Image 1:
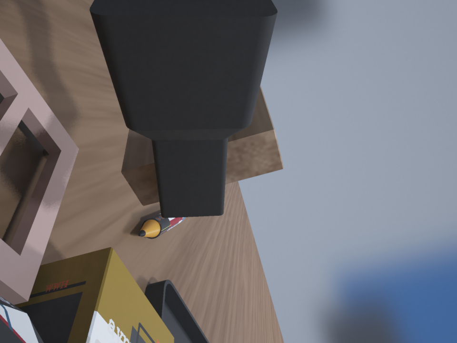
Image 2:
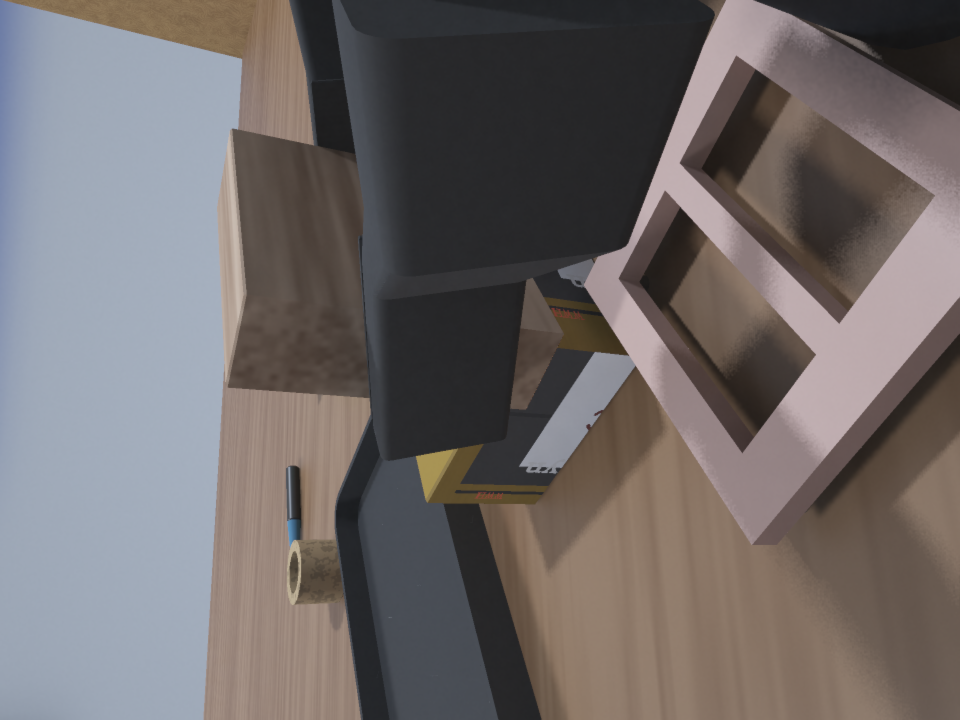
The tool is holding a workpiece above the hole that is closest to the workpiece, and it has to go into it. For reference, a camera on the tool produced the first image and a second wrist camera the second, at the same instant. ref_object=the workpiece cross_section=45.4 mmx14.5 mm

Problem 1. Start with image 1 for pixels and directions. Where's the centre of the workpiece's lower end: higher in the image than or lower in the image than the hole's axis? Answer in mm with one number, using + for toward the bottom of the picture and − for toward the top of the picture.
0

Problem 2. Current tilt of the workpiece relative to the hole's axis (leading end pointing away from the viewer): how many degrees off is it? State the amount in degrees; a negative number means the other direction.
0

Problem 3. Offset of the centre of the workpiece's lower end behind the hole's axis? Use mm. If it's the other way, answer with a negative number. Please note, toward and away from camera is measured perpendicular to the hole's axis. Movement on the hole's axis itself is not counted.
0
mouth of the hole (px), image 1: (24, 174)
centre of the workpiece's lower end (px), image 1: (139, 142)
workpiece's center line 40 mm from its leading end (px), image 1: (255, 109)
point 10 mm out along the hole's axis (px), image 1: (51, 166)
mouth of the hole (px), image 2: (700, 310)
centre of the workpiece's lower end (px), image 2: (500, 283)
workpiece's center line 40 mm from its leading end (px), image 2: (252, 246)
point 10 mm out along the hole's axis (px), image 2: (657, 303)
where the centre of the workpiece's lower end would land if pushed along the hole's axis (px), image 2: (698, 312)
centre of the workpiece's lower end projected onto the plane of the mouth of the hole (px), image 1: (25, 175)
